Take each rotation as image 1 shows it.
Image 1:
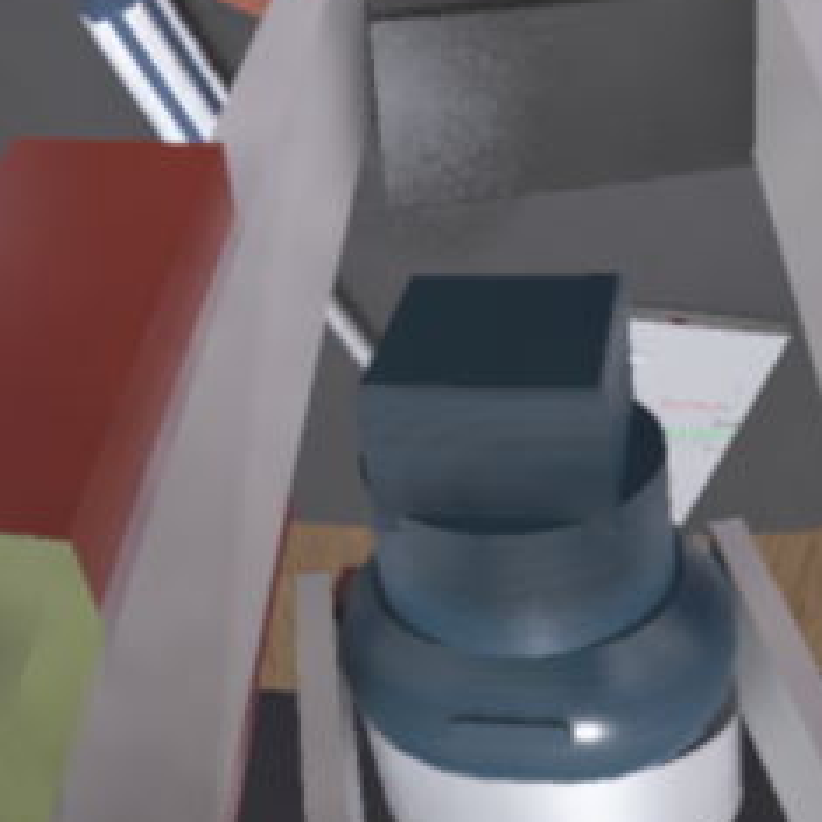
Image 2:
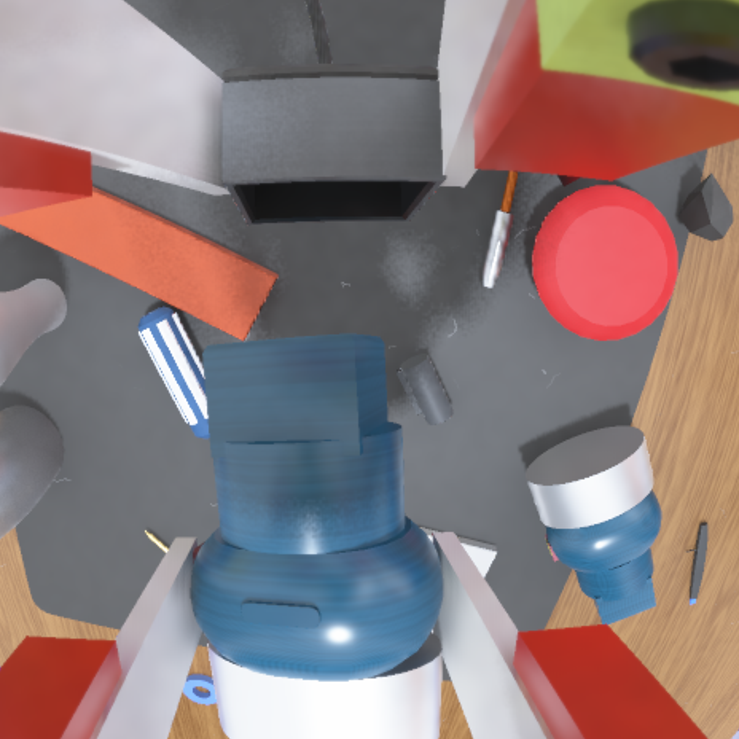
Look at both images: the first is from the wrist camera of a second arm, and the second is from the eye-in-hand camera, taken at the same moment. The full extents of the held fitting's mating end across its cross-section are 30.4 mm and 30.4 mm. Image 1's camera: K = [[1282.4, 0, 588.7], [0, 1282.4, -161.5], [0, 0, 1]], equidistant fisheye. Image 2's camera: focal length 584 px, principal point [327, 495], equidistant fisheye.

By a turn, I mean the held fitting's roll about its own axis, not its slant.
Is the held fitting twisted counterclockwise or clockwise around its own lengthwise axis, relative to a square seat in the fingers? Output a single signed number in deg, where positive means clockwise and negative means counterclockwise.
17.3
